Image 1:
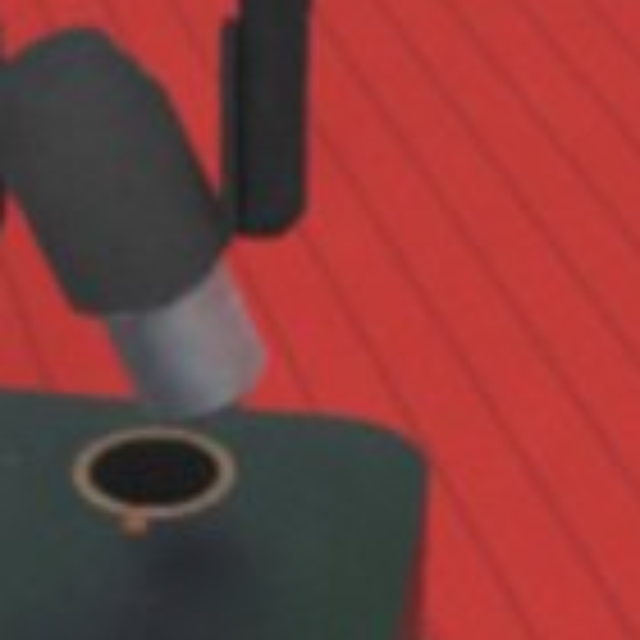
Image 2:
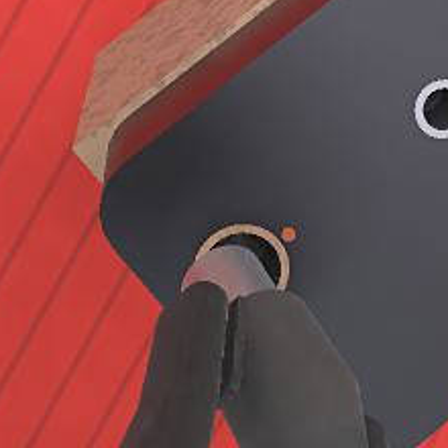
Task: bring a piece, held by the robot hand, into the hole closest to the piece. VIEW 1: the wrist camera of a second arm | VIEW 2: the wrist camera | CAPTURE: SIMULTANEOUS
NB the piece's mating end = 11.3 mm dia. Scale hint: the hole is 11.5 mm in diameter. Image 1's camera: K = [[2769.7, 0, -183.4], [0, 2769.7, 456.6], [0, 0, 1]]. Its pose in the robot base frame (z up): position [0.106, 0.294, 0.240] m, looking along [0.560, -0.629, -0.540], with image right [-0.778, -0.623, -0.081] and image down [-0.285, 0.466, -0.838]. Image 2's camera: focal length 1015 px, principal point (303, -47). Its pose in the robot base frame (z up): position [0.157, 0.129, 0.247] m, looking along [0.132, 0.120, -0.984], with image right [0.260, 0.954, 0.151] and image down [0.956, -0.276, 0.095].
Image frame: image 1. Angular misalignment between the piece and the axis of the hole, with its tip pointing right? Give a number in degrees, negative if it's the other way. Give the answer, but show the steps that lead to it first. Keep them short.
Tip at (211, 394)
30 mm back along its center line: (69, 102)
If it were straight, that would be at (209, 72)
The difference has a component of 140.5 px left
At about 12.64 px/mm, that's 140.5 / 12.64 = 11.1 mm
Its rear end leans asin(11.1 / 30) = 22° that way, so its tip points right
Final answer: 22
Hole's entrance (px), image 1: (153, 471)
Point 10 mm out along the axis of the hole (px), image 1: (151, 373)
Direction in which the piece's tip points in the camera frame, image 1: [0.44, 0.77, 0.46]
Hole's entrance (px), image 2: (241, 271)
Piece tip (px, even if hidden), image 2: (217, 274)
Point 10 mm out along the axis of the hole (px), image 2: (248, 301)
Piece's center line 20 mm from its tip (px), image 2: (275, 374)
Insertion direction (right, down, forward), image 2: [-0.15, -0.09, 0.98]
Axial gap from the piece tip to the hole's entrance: 7.5 mm
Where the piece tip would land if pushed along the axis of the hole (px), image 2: (213, 252)
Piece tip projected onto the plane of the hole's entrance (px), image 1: (211, 468)
